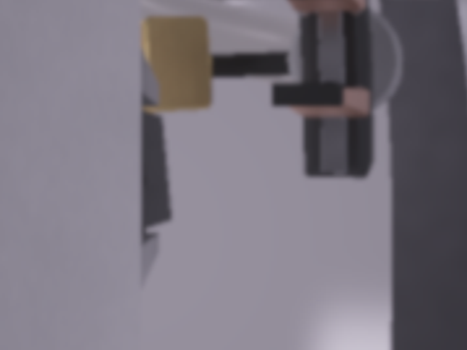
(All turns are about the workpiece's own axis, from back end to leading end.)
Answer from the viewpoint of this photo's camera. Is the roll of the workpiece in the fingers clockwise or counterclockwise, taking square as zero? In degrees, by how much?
Counterclockwise, 5.6°

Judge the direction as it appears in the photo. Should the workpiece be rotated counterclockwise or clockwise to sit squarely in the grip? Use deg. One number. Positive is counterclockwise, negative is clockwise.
-5.6
